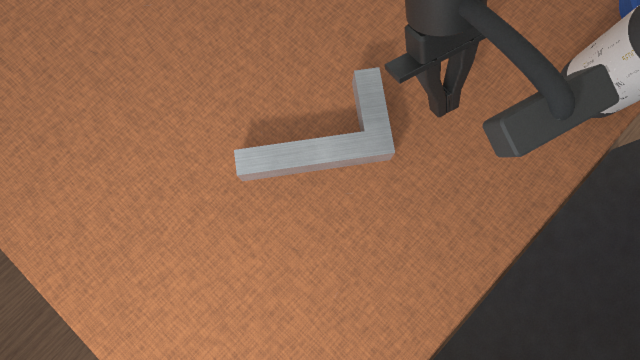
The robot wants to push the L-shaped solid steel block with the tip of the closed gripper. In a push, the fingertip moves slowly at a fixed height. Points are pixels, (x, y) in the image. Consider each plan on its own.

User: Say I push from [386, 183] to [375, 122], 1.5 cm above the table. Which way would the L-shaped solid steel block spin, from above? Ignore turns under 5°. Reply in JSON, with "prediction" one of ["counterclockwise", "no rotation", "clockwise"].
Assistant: {"prediction": "counterclockwise"}

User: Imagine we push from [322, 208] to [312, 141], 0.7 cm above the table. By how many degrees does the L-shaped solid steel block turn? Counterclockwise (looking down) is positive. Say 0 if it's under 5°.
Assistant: -28

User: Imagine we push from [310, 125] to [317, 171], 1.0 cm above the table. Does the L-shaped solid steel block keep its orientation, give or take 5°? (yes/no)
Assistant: no

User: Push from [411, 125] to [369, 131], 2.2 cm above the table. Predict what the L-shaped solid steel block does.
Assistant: It slides along with almost no turn.

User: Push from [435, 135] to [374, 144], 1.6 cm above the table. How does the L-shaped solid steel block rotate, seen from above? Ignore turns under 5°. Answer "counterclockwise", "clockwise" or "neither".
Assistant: neither

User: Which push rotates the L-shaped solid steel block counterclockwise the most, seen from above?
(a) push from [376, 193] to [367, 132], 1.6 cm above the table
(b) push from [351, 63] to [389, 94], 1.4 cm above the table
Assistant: (a)
